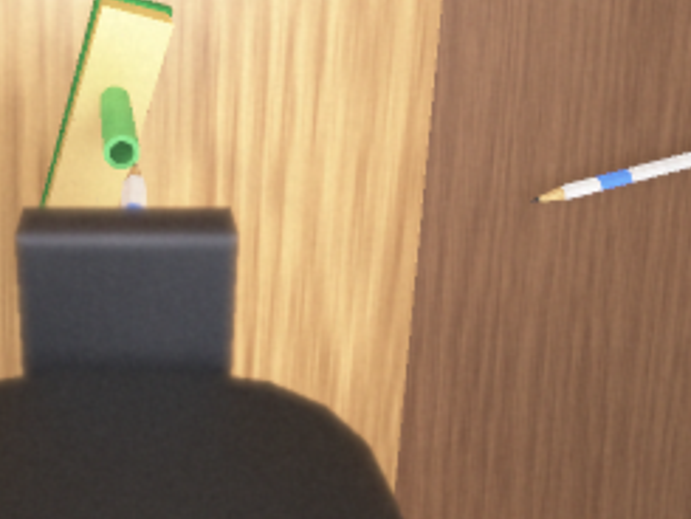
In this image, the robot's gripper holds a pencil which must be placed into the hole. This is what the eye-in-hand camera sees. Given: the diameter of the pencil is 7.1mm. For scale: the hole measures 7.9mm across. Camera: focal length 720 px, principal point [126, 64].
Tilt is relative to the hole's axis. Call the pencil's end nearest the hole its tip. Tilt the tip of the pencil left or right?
Left
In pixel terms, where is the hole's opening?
[121, 152]
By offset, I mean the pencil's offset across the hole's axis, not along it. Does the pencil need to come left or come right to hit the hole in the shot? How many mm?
Left, 4 mm
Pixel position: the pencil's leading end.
[135, 163]
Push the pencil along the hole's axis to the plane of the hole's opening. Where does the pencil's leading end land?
[133, 151]
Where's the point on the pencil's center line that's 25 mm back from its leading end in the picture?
[133, 202]
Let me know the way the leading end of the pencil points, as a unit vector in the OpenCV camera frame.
[0.03, -0.29, 0.96]
